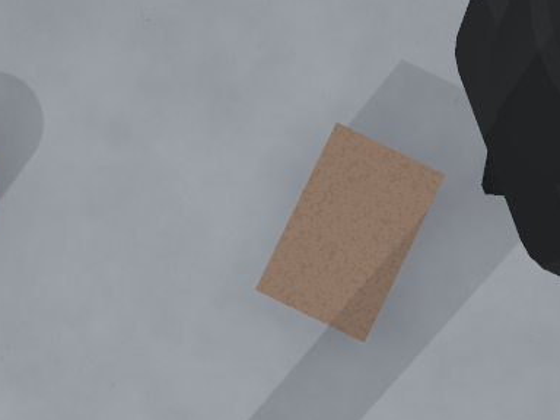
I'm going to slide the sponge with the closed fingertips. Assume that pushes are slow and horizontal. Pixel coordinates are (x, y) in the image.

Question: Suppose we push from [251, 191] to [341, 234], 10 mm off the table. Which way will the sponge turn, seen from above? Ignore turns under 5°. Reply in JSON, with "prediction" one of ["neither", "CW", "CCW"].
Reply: {"prediction": "neither"}
